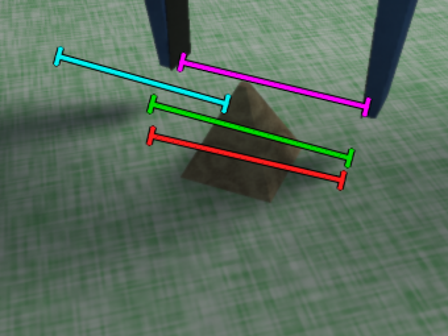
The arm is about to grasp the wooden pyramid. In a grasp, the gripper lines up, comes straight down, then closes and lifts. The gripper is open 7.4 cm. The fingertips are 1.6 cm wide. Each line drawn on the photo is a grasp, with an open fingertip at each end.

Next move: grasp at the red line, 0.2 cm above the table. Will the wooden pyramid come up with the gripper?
Yes
